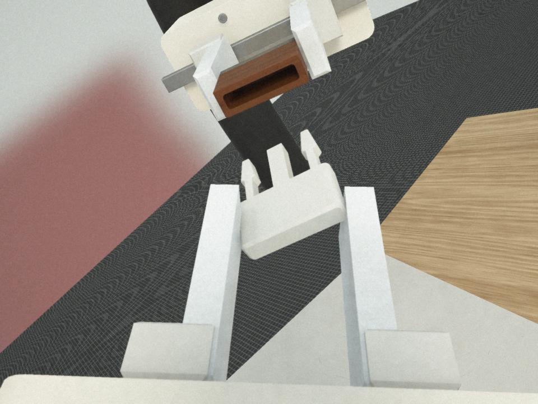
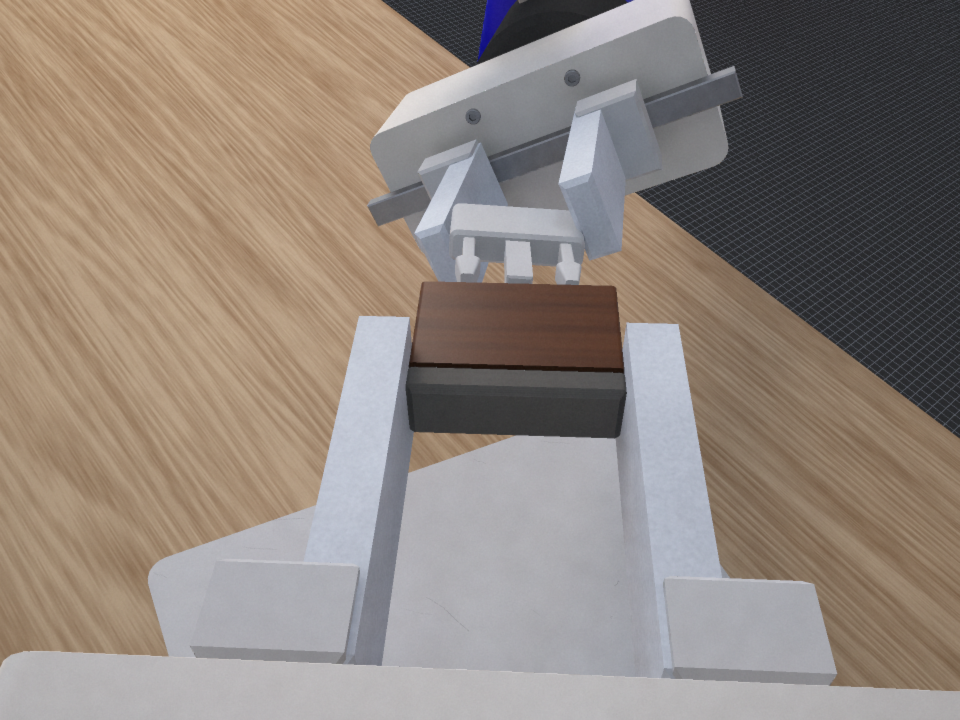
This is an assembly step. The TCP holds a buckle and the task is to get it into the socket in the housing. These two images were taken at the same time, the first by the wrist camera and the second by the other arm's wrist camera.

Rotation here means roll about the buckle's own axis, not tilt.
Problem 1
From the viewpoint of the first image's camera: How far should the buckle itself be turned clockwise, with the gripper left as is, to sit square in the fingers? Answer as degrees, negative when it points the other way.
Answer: 27

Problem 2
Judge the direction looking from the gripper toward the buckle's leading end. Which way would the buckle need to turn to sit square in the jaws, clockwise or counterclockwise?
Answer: clockwise

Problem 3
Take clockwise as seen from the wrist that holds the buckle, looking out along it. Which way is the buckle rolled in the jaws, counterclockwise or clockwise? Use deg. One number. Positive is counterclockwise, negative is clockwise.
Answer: 27

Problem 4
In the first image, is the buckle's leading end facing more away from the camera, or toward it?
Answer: away
